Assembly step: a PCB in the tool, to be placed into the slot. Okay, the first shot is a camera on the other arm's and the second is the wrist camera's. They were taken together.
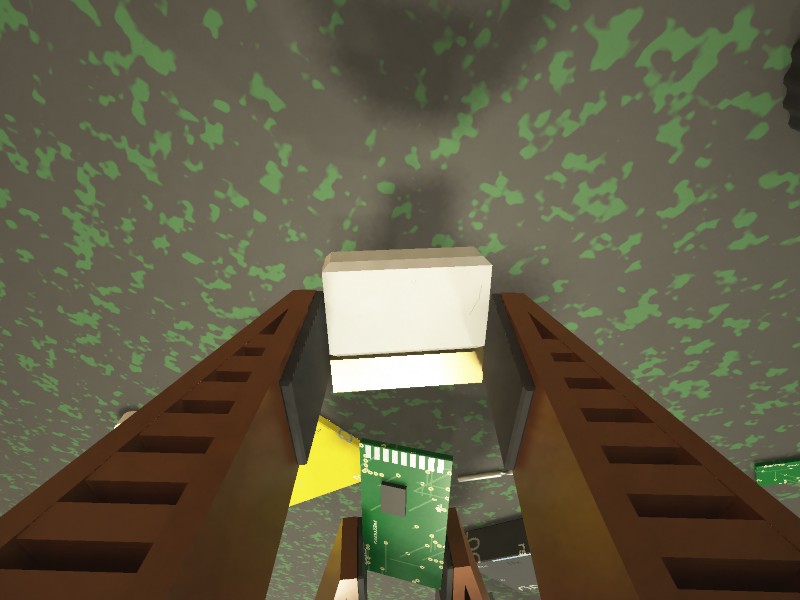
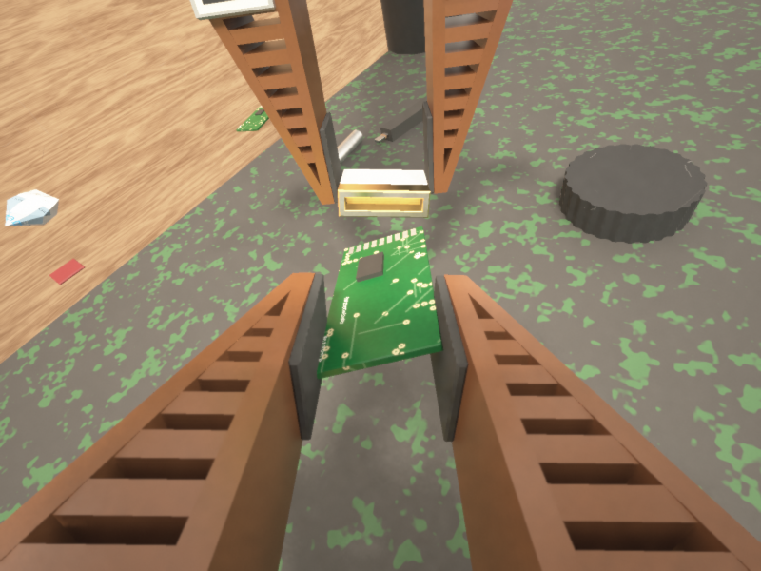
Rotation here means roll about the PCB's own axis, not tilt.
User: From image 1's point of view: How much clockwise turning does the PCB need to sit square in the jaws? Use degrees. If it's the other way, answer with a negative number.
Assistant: -20
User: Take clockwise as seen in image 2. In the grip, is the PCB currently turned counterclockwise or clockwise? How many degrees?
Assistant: 20° counterclockwise
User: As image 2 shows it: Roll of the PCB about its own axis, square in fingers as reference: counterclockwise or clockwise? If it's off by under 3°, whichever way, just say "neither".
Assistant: counterclockwise
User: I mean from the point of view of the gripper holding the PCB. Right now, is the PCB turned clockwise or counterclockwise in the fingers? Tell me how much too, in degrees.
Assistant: 20° counterclockwise
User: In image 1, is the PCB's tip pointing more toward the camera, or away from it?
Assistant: toward
